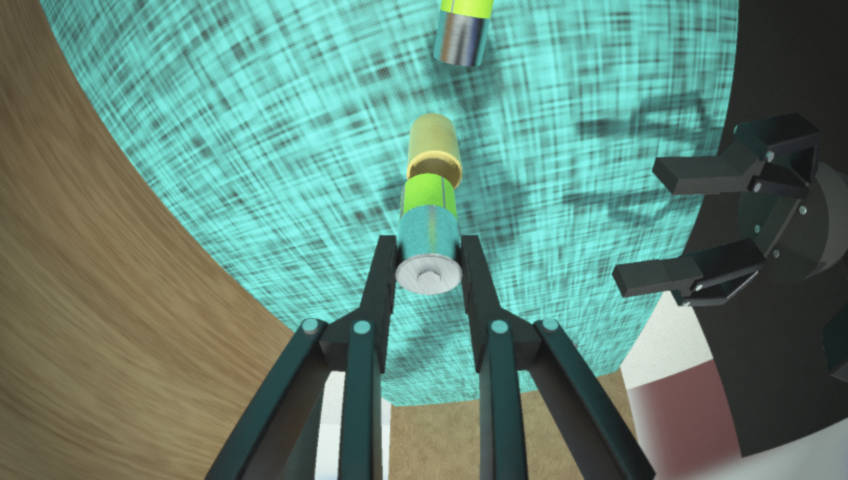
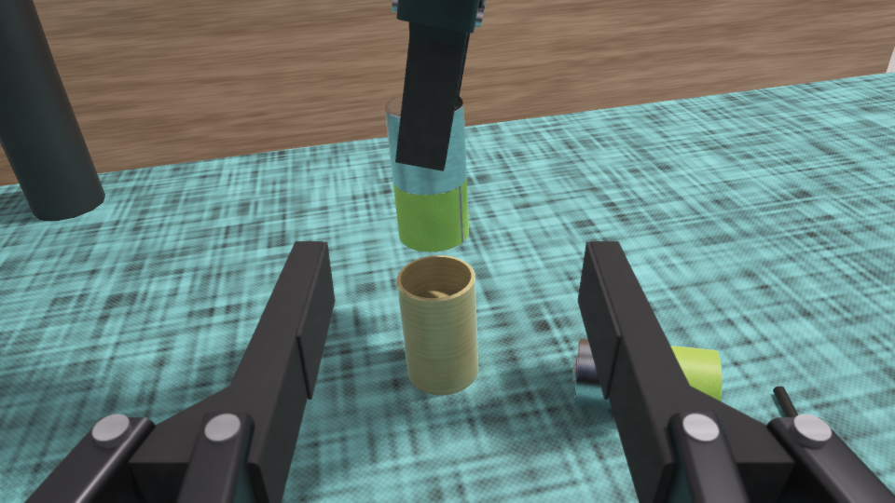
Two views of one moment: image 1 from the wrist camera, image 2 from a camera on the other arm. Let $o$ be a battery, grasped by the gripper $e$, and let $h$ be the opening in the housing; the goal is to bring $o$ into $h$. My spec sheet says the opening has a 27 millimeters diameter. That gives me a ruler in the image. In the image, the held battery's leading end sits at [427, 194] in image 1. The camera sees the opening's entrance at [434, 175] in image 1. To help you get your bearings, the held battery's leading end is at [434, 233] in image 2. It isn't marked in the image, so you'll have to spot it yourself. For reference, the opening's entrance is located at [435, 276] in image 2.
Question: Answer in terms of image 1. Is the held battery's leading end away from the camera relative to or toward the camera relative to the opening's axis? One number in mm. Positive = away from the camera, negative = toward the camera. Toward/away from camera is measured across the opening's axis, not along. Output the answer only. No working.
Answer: -0.2
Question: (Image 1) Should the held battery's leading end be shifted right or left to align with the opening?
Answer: right
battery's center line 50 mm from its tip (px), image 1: [428, 276]
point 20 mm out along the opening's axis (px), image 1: [435, 198]
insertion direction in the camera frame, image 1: [0.00, -0.72, 0.69]
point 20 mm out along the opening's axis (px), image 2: [432, 231]
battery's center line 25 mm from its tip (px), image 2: [429, 172]
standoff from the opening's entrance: 16.9 mm
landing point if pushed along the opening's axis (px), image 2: [437, 270]
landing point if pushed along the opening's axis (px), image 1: [427, 175]
